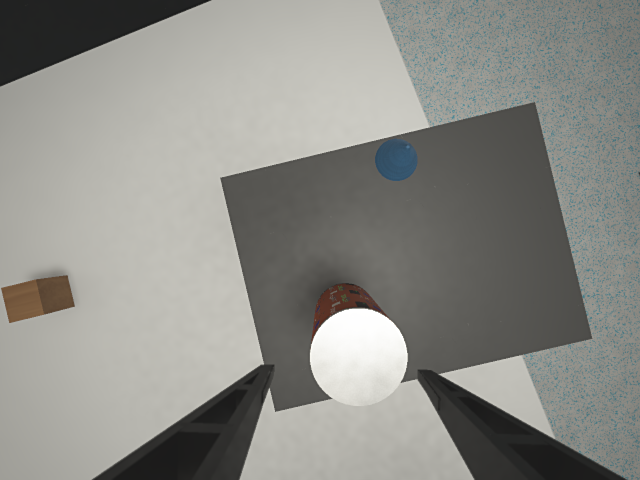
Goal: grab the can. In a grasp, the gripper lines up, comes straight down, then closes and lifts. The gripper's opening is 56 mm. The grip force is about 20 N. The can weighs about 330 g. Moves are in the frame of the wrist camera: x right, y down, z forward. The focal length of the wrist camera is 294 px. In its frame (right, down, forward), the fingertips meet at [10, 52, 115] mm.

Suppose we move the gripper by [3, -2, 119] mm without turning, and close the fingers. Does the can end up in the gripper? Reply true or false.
false

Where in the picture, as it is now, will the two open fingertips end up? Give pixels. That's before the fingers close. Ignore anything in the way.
[301, 301] and [371, 303]

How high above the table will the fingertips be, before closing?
87 mm

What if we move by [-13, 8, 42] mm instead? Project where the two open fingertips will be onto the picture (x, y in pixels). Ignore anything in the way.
[262, 350] and [367, 353]

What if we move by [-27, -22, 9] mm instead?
[213, 307] and [345, 311]

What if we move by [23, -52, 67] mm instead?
[328, 238] and [419, 241]

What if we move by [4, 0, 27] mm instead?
[291, 345] and [407, 349]

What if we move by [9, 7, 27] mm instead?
[302, 359] and [417, 363]

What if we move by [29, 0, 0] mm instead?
[347, 369] and [491, 374]

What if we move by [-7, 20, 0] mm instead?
[257, 419] and [400, 424]

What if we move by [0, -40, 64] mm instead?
[290, 258] and [382, 261]
